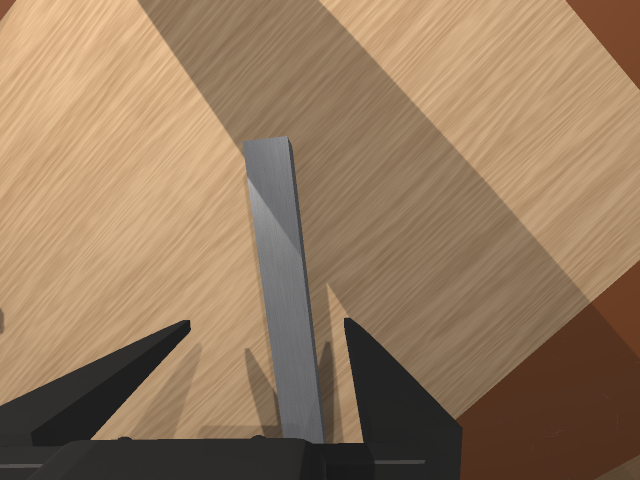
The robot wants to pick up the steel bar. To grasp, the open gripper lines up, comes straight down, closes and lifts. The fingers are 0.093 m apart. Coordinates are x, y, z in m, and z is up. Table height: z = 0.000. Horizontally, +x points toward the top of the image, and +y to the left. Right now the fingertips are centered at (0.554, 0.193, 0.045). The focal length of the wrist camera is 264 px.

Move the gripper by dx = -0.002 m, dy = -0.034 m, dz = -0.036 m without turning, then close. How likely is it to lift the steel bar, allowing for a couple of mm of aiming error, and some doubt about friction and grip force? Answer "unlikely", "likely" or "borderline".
likely
